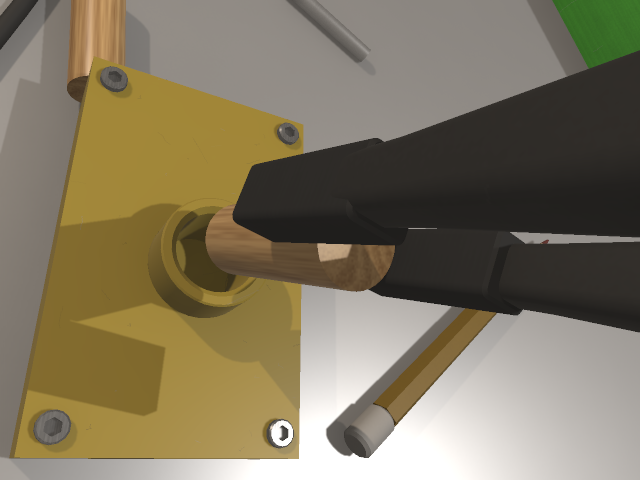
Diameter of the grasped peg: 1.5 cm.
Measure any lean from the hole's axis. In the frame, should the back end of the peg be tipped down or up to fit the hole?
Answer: up
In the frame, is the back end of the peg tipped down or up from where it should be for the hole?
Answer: down
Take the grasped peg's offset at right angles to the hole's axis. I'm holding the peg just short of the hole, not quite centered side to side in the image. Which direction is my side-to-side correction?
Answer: Leftward.
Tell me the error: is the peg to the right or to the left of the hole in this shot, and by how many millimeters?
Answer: To the right, 1 millimeter
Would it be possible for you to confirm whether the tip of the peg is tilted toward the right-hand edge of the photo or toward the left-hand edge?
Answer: It is tilted toward the left-hand edge.
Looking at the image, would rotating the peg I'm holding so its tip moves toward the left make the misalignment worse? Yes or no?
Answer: Yes
